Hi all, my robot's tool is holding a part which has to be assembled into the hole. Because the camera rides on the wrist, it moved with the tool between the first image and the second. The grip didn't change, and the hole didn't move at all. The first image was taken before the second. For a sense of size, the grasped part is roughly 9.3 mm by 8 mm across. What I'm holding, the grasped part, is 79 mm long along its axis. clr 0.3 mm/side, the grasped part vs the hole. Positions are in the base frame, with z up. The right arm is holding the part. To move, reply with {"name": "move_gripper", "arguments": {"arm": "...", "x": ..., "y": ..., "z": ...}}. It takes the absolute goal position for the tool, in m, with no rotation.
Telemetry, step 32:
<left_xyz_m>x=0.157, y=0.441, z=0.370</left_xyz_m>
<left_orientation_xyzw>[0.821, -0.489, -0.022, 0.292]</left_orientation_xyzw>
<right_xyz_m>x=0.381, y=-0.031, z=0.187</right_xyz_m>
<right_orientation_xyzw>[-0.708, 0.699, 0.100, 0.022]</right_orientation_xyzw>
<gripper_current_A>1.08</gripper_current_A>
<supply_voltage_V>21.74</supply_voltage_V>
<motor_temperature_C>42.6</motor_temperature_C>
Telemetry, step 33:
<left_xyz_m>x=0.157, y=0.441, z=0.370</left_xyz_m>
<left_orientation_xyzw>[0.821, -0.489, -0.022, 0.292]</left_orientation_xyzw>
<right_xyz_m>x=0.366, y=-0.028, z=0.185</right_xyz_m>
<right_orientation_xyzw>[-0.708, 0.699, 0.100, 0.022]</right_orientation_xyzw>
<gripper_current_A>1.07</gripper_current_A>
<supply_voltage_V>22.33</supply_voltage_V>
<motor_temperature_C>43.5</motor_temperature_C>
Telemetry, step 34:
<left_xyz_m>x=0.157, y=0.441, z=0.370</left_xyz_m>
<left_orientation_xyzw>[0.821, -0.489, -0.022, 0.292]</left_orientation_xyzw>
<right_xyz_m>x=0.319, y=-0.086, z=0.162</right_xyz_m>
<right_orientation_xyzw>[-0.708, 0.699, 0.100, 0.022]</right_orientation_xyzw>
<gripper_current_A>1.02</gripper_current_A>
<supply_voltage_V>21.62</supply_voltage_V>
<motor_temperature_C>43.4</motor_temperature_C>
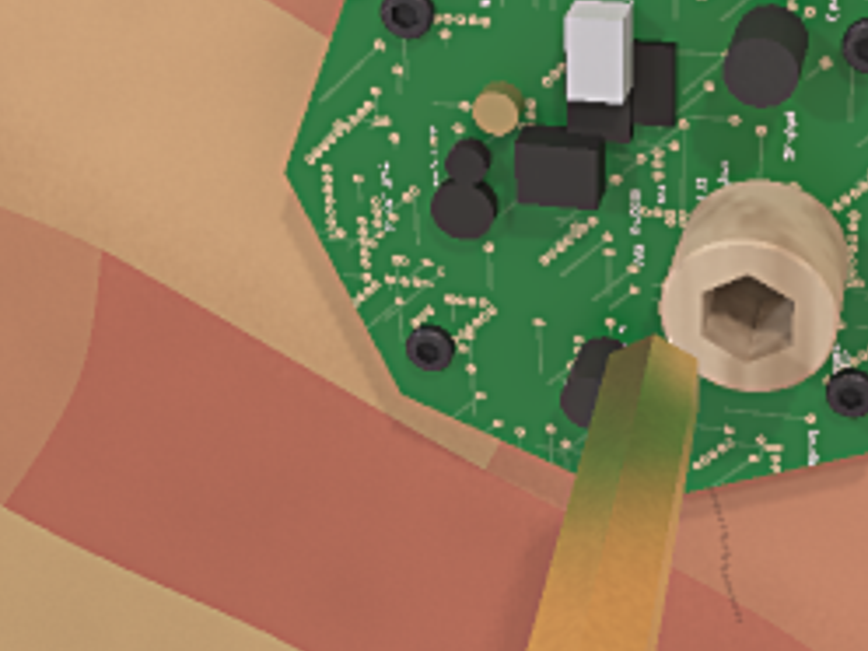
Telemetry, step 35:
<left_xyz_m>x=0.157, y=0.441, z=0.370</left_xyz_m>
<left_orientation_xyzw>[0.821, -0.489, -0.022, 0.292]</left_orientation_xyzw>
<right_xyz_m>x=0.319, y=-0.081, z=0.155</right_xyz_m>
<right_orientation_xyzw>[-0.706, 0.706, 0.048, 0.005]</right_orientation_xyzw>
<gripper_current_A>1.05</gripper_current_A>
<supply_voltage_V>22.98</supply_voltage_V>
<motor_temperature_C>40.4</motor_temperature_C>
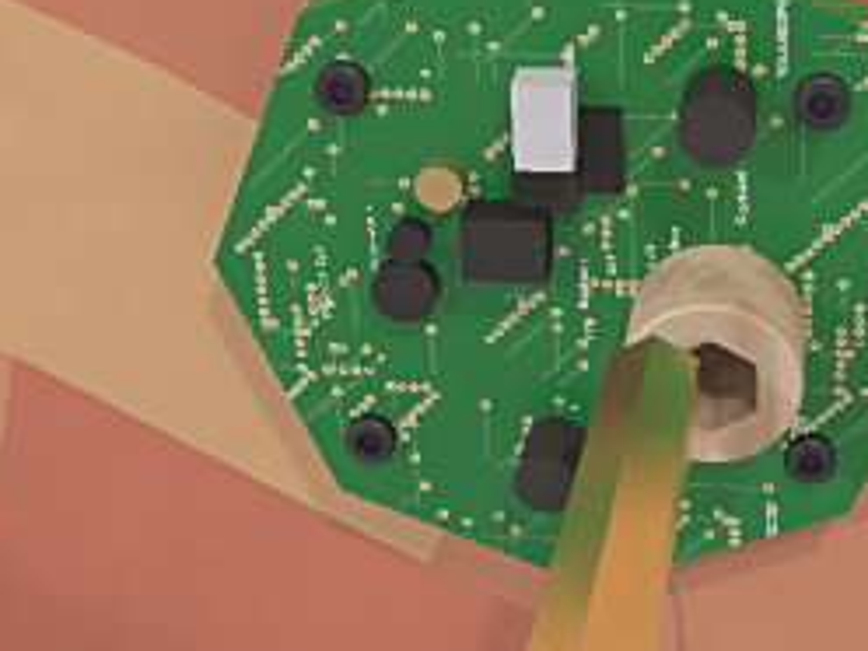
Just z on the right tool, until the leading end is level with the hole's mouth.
{"name": "move_gripper", "arguments": {"arm": "right", "x": 0.319, "y": -0.081, "z": 0.151}}
